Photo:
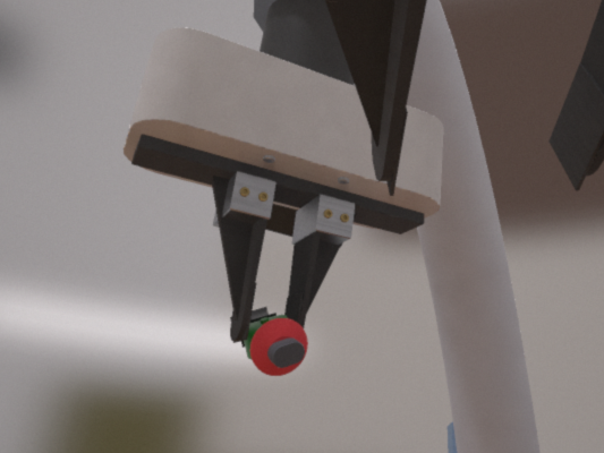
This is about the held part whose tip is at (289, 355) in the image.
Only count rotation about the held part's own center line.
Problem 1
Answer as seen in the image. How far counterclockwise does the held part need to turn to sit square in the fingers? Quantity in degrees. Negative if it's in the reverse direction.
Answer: -26

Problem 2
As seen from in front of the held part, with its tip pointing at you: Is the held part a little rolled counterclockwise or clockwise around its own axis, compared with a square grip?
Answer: Counterclockwise

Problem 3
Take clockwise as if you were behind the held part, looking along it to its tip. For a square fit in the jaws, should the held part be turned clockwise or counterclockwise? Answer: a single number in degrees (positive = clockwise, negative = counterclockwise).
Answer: -26
